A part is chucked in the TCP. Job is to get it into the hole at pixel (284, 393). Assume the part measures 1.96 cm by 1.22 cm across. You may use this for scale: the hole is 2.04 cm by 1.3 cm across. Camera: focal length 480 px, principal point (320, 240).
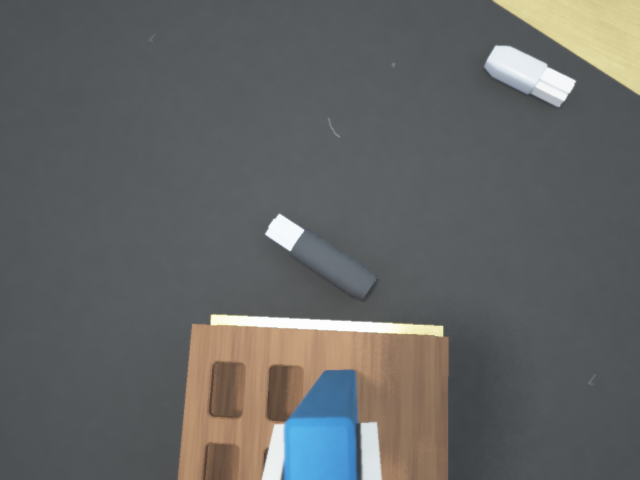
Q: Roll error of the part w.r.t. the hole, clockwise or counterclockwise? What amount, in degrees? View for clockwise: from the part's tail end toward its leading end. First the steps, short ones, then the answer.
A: Across its leading end, its midline runs from (326, 398) to (353, 397)
Matched to the hole, that would run from (326, 396) to (353, 398)
So it's rolled about 5° counterclockwise
Answer: Counterclockwise, 5°
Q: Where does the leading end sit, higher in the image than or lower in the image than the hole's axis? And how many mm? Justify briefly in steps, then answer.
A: Leading end at (340, 397), hole at (284, 393)
Gap along the axis ≈ 8.4 mm
Pushed straight in, it lands at (341, 394)
Its miss has a component of 0.2 px down in the image
Scale that way ≈ 2.76 px/mm
Offset = 0.2 / 2.76 = 0.1 mm
Answer: Lower, 0.1 mm
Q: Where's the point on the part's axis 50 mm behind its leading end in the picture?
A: (333, 426)
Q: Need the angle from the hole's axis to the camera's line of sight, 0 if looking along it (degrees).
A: 12°
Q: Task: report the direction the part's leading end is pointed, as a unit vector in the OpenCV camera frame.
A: [0.08, 0.18, 0.98]
